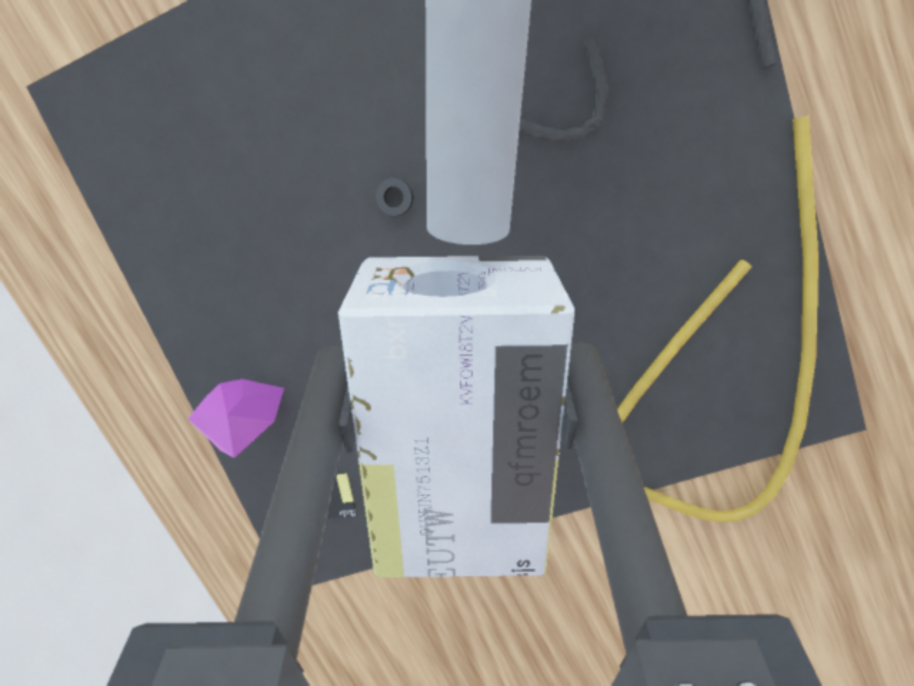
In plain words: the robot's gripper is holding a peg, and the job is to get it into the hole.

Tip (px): (468, 227)
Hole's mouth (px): (445, 277)
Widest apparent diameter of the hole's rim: 85 px
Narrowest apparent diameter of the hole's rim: 30 px
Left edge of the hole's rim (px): (402, 277)
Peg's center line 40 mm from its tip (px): (477, 30)
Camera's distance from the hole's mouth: 11.7 cm
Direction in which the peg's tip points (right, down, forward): [-0.03, 0.82, 0.57]
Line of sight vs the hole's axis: 69°
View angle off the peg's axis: 68°
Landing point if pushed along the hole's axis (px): (468, 265)
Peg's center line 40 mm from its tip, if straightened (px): (467, 30)
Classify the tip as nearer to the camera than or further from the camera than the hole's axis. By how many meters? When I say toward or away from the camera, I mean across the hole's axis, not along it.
Further, 0.0080 m
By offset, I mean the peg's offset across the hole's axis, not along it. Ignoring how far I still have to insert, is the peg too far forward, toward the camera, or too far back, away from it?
It's too far back.
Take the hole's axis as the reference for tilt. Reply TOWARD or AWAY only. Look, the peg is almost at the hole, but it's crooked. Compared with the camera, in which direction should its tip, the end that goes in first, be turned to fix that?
TOWARD
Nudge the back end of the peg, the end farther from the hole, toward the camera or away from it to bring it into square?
Away from it
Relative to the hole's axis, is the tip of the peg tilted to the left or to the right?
Left
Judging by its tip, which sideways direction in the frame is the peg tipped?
Left
